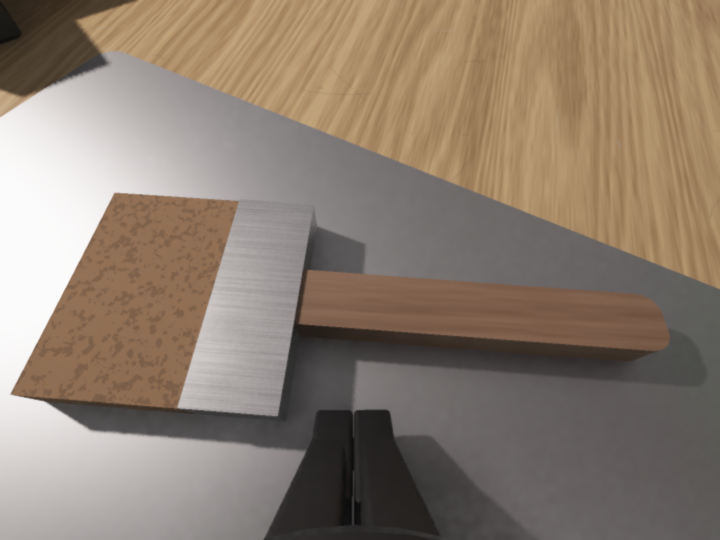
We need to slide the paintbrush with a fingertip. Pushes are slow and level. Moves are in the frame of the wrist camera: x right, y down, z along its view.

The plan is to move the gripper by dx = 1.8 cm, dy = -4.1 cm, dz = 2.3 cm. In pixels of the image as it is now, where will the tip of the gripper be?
(408, 271)

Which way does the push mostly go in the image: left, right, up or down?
up

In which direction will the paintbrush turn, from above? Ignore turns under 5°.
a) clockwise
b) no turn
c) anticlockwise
c

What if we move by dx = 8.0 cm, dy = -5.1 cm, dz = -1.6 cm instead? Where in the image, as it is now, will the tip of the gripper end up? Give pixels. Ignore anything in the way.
(700, 230)
